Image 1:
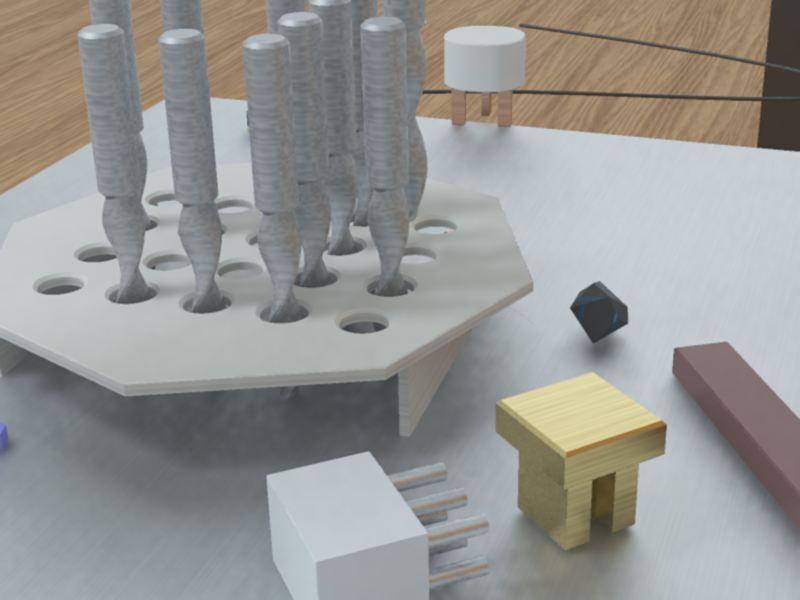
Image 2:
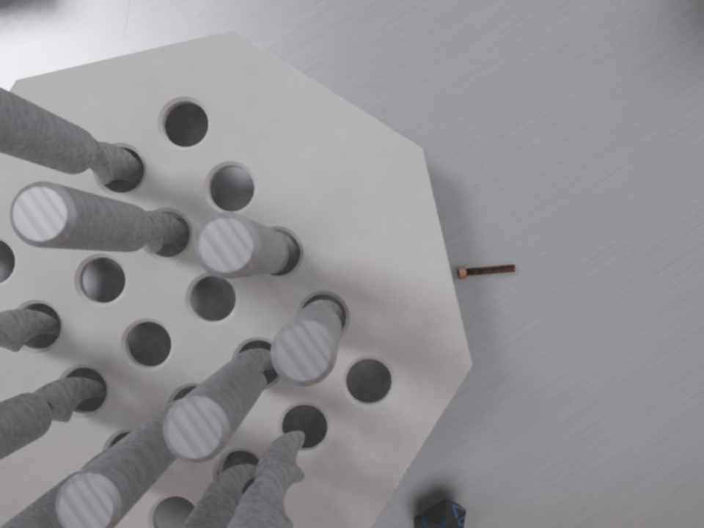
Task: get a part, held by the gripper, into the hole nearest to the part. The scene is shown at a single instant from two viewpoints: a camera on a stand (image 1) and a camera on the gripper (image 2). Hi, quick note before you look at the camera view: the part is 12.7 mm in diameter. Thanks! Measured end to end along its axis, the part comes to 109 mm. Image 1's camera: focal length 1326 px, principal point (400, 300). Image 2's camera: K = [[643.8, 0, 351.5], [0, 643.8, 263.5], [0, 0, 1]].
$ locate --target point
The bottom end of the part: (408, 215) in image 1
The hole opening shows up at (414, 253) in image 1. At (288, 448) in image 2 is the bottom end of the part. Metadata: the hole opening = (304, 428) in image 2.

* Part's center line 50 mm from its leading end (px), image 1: (405, 60)
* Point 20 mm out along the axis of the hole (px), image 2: (299, 446)
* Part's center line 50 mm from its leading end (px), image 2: (266, 514)
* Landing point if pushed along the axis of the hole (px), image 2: (293, 434)
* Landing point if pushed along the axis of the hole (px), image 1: (409, 257)

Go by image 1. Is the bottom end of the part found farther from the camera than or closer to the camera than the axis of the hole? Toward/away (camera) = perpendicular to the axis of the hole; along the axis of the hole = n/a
Closer

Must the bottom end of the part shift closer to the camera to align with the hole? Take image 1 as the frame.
No

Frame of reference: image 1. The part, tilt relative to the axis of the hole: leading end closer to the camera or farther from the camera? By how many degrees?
0°
